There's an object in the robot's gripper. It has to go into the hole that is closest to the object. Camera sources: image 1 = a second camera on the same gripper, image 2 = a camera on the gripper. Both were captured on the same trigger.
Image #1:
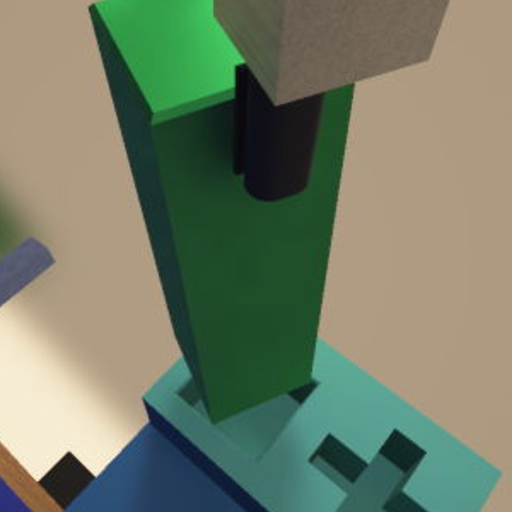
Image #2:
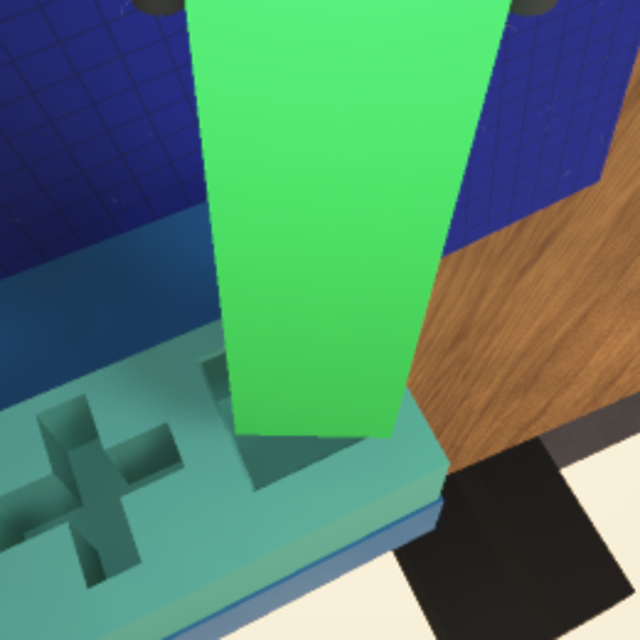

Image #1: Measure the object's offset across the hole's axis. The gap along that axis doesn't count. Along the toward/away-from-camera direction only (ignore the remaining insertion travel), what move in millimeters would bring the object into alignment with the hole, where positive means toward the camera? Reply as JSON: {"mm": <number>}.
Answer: {"mm": 5.4}
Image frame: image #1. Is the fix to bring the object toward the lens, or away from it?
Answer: Toward the lens, 5.4 mm.
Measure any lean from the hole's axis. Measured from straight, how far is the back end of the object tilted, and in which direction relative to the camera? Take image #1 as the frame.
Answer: 2°, away from the camera
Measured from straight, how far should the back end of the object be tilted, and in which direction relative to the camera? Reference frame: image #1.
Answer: 2°, toward the camera
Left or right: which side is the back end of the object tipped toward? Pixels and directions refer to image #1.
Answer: Left
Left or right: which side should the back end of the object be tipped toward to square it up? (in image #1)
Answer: Right
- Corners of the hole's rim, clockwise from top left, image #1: (241, 325), (318, 384), (254, 461), (176, 393)
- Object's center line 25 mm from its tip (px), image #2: (318, 320)
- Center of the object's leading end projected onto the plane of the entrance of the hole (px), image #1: (239, 374)
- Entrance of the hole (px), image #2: (292, 391)
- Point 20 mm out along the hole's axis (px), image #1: (249, 368)
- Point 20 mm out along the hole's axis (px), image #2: (288, 361)
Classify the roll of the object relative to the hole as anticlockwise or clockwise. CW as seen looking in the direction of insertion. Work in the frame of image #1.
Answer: Clockwise
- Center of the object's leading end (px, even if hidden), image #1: (240, 359)
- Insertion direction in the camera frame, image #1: [0.00, 0.55, 0.83]
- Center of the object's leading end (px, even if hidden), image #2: (315, 367)
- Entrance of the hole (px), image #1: (247, 388)
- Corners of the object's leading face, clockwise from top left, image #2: (250, 305), (381, 309), (385, 434), (241, 431)
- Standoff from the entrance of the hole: 14.5 mm
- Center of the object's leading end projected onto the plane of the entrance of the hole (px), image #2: (316, 389)
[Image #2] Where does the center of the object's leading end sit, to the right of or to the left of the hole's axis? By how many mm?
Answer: 6.5 mm right
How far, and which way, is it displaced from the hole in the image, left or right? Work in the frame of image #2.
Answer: 6.5 mm right
